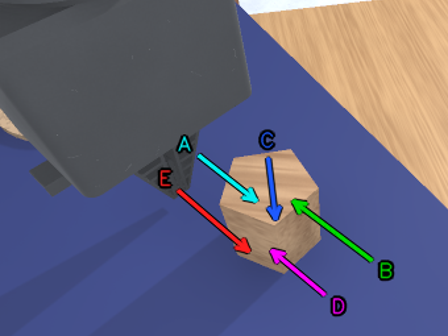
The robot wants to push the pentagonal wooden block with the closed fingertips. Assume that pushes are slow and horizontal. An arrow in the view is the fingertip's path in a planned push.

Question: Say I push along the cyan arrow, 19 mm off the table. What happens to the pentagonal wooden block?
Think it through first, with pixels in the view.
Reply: The push goes from (199, 156) to (255, 200).
In the view, it goes mostly right.
The center of mass is at (273, 212).
The push's line passes through the center of mass.
Pushing right, through the center of mass, slides it with almost no turn.
Answer: It slides along with almost no turn.
